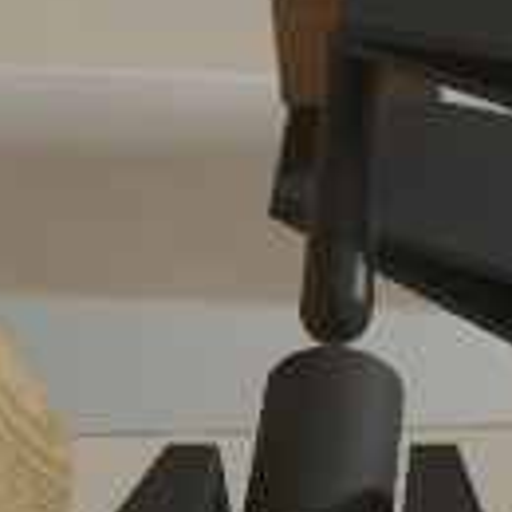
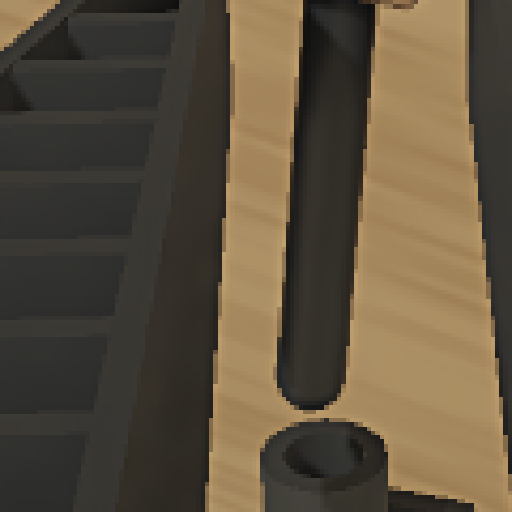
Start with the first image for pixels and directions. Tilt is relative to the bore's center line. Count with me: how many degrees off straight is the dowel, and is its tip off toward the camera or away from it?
5 degrees, toward the camera.
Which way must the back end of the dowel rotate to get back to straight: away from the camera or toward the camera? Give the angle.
Toward the camera, 5°
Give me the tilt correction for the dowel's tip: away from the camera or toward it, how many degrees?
Away from the camera, 5°
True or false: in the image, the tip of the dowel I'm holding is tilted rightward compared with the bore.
True
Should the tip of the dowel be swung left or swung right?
It should be swung left.
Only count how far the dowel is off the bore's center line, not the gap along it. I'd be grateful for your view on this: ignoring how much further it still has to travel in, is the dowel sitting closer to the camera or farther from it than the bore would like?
closer
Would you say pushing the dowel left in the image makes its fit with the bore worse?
Yes
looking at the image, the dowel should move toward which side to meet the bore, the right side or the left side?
the right side
